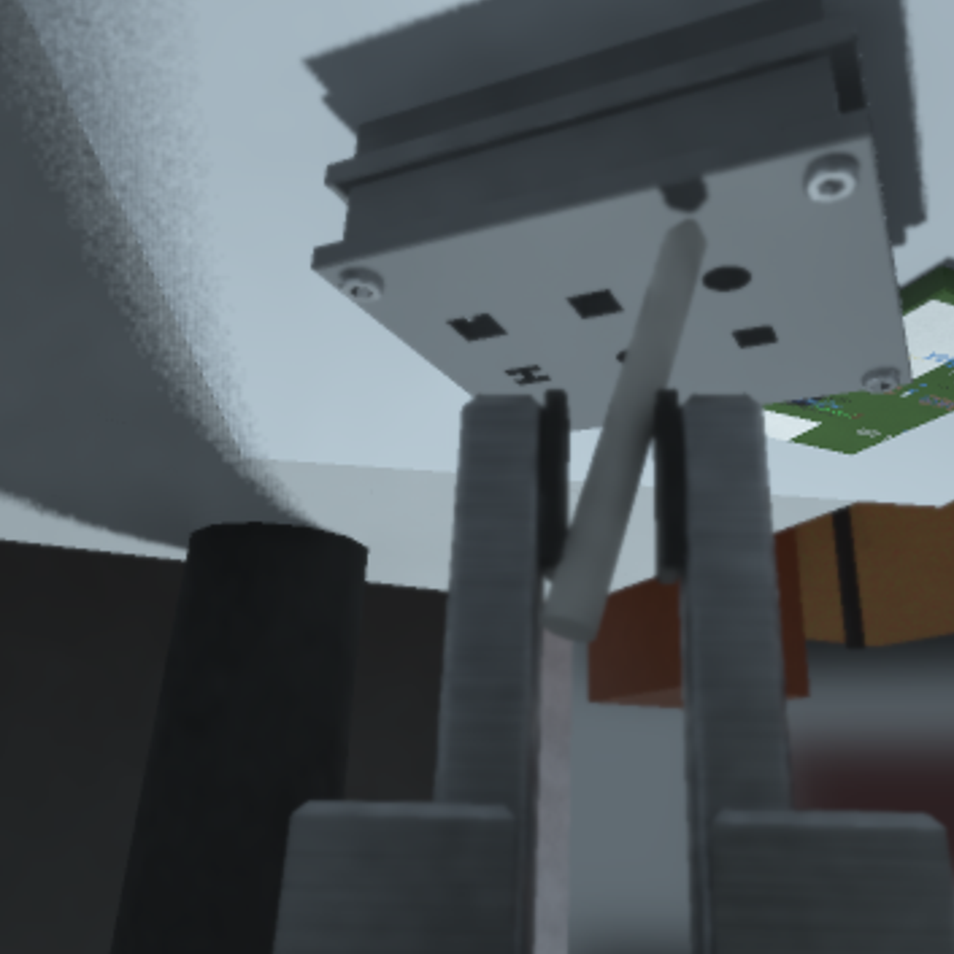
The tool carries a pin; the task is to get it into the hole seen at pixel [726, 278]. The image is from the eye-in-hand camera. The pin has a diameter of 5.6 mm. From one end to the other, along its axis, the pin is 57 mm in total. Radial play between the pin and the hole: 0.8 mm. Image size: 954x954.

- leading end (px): (690, 224)
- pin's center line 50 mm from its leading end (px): (588, 561)
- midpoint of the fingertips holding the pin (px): (611, 405)
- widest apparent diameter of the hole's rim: 50 px
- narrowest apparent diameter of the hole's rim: 25 px
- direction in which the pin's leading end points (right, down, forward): [0.28, -0.78, 0.55]
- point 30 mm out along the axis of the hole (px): (738, 469)
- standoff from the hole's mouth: 1.8 mm
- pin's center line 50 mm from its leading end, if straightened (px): (708, 608)
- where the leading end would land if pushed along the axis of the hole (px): (690, 213)
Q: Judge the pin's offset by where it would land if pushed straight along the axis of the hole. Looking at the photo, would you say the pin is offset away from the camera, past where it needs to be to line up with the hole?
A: No
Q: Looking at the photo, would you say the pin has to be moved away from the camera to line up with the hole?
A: Yes
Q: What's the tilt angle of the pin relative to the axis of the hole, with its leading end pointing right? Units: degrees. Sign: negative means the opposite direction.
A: 13.2
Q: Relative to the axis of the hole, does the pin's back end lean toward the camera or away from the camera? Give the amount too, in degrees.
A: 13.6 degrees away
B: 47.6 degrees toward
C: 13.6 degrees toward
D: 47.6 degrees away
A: C
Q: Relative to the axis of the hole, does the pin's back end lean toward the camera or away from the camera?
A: toward
